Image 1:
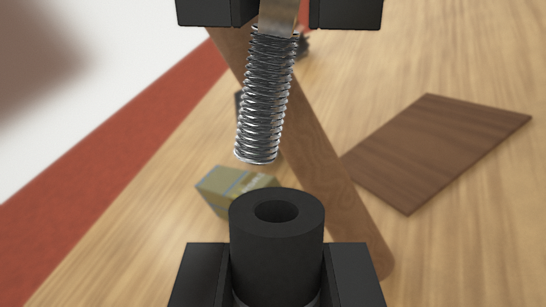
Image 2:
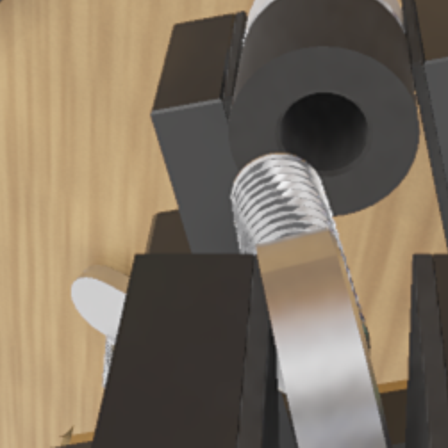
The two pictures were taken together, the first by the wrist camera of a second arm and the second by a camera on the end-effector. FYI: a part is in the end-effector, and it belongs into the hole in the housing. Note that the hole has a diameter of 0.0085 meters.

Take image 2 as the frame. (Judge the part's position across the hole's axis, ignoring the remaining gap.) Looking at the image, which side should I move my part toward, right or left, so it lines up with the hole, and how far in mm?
Right, 4.1 mm
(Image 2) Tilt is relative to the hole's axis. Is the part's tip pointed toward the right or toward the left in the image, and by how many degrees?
Toward the left, 10°
